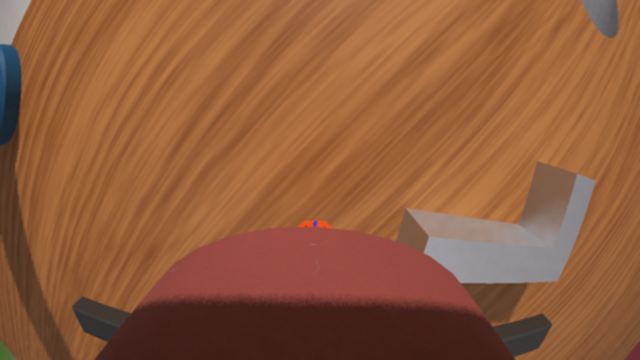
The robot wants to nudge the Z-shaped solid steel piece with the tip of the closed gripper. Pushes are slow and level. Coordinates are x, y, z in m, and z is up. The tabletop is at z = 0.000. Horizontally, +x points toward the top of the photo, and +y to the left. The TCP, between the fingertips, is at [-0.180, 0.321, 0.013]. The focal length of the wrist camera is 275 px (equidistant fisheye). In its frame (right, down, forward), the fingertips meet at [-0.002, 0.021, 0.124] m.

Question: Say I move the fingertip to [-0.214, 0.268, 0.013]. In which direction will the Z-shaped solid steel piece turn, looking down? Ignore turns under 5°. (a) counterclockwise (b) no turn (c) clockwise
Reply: a
